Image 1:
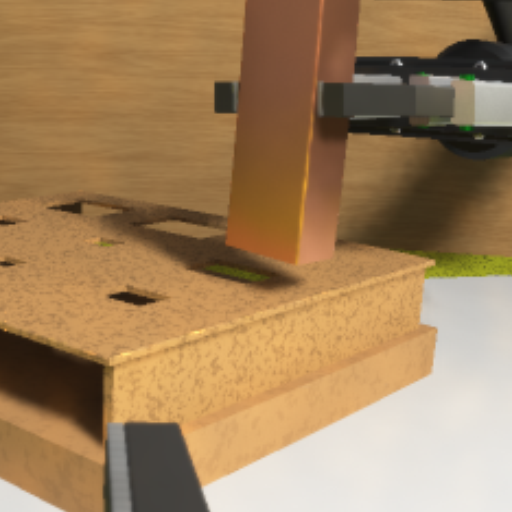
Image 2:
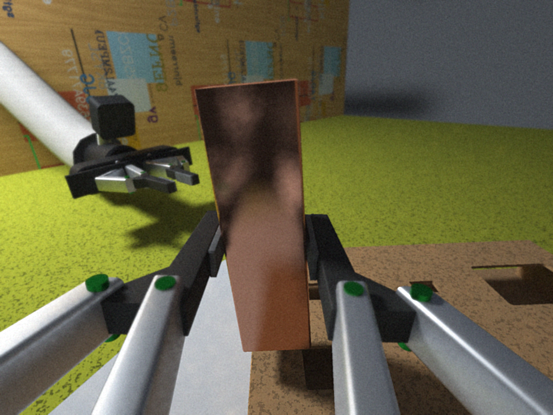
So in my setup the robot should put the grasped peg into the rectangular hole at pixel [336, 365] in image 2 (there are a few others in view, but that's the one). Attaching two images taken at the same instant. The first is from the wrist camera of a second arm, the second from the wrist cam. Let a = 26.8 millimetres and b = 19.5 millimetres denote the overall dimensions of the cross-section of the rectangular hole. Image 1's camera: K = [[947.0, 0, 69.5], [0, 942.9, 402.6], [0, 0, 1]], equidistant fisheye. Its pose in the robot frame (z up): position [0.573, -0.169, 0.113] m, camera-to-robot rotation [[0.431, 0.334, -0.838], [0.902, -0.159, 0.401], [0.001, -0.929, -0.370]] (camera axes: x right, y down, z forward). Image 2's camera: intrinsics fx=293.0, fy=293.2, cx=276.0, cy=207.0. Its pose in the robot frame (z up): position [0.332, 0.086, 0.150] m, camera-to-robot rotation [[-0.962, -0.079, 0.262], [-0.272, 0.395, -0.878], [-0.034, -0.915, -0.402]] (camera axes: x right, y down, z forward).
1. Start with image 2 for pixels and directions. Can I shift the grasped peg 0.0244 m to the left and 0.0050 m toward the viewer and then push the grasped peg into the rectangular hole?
No. That move goes the wrong way. Swing the grasped peg's top 3 deg to the right, pivoting on its bottom. Move the grasped peg 0.0244 m to the right and 0.0050 m toward the viewer. Then push it straight in.
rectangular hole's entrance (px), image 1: (231, 271)
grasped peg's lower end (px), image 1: (279, 250)
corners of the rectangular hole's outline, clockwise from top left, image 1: (179, 267), (217, 259), (283, 274), (246, 284)
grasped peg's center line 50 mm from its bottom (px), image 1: (296, 81)
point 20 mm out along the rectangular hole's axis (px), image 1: (233, 209)
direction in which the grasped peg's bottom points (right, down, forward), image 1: [-0.05, 0.92, 0.40]
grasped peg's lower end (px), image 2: (277, 330)
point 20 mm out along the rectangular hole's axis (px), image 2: (339, 328)
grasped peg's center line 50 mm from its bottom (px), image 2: (264, 222)
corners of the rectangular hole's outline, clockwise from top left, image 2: (301, 346), (362, 343), (378, 387), (306, 390)
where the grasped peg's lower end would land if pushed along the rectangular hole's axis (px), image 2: (277, 351)
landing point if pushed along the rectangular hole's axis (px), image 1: (276, 290)
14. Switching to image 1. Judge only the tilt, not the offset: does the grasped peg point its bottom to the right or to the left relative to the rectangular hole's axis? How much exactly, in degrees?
left, 3 deg
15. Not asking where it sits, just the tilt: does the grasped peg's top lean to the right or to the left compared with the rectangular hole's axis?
right
